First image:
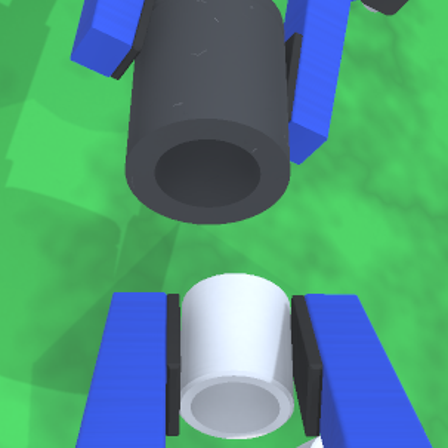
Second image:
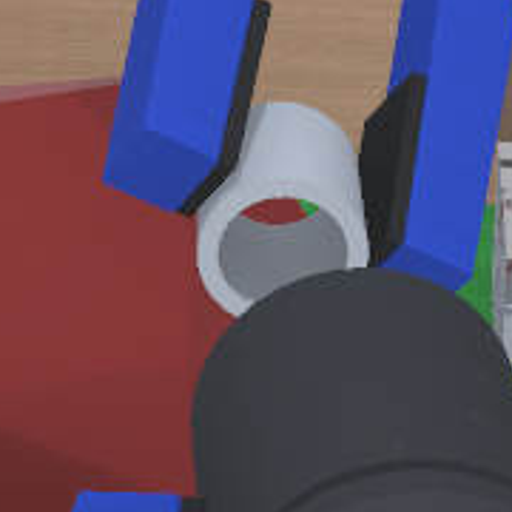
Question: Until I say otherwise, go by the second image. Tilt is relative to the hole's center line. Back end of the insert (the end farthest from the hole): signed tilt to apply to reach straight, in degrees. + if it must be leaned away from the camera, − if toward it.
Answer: 4°
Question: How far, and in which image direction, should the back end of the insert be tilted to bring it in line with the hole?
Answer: 4° to the left
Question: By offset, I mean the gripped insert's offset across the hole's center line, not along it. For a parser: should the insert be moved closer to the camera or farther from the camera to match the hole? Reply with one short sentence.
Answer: It should be moved farther from the camera.
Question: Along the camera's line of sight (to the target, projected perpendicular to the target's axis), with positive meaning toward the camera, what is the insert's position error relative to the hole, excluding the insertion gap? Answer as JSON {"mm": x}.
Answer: {"mm": 3}
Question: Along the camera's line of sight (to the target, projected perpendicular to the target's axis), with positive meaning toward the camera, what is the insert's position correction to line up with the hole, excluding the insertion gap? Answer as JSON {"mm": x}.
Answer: {"mm": -3}
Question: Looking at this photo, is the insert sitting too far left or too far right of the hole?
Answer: It's sitting too far left.
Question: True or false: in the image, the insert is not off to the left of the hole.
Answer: False
